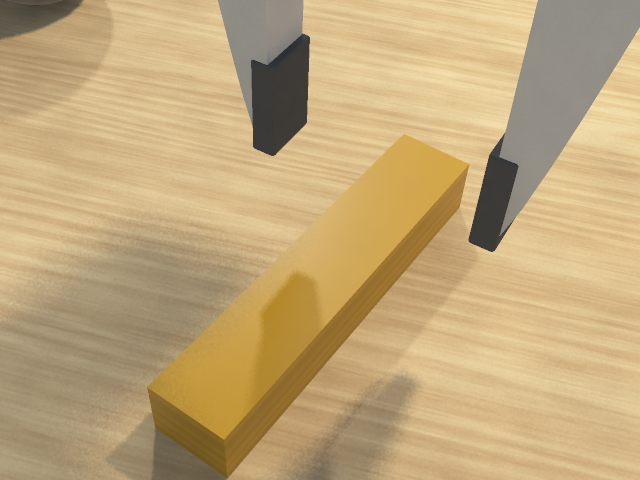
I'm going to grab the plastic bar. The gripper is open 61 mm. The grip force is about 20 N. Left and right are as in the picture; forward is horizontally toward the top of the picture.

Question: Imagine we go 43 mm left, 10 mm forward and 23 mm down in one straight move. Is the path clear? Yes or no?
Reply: Yes
